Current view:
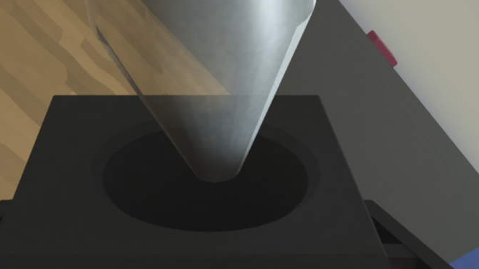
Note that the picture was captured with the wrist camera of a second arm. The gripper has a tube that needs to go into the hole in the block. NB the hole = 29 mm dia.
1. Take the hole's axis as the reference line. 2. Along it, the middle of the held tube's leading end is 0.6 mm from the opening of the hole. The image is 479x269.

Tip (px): (217, 168)
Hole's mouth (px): (205, 164)
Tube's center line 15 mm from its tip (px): (207, 69)
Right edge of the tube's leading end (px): (240, 166)
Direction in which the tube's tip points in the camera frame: [0.11, 0.77, 0.62]
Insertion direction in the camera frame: [0.00, 0.83, 0.55]
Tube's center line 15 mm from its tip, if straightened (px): (220, 64)
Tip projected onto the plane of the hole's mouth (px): (217, 171)
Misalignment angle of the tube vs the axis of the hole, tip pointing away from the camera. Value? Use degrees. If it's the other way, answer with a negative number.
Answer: 6
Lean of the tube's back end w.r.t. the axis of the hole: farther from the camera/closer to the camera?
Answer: Closer
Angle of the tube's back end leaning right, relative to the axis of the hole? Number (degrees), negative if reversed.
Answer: -6
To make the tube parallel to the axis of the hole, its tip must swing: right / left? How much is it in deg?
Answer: 6° left
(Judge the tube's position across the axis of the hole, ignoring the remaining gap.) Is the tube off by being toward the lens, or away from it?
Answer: Toward the lens, 2.0 mm.
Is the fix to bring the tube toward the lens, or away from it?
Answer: Away from the lens, 2.0 mm.
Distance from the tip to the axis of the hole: 0.26 cm
